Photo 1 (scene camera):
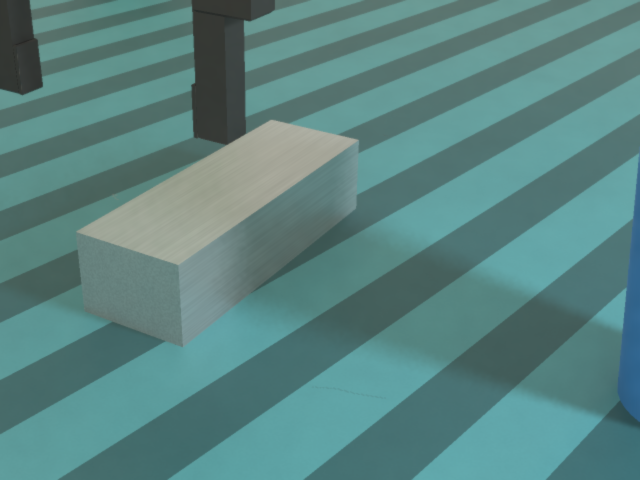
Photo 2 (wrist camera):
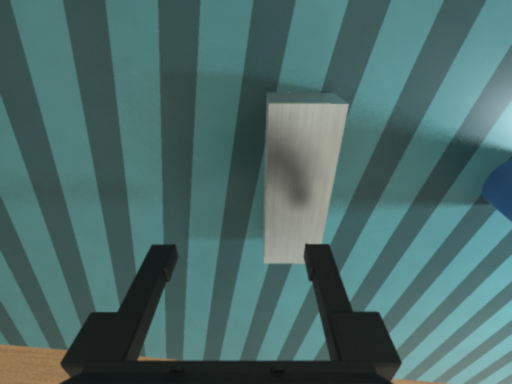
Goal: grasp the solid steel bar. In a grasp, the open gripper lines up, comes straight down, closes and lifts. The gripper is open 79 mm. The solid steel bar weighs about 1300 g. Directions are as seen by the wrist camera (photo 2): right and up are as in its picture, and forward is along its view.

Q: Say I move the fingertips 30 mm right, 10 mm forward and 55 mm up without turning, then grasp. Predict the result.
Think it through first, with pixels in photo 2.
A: Open fingertips: (227, 164) and (346, 163)
Their height above the table: 21 mm
Way in: clear.
The fingers overlap it by 11 mm from their tips.
Width at the pads: 43 mm
Once gripped, the pads press on it head-on.
Weight: about 1300 g
Center of mass: (294, 187), 21 mm horizontally from the middle of where it's gripped
That's more twist than the pads can resist.
Answer: It swings in the fingers, since they grip too far from its center of mass.

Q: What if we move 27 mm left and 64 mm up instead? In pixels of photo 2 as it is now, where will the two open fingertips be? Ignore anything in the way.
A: (134, 147) and (261, 146)

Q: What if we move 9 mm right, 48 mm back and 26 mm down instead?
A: (162, 337) and (347, 337)
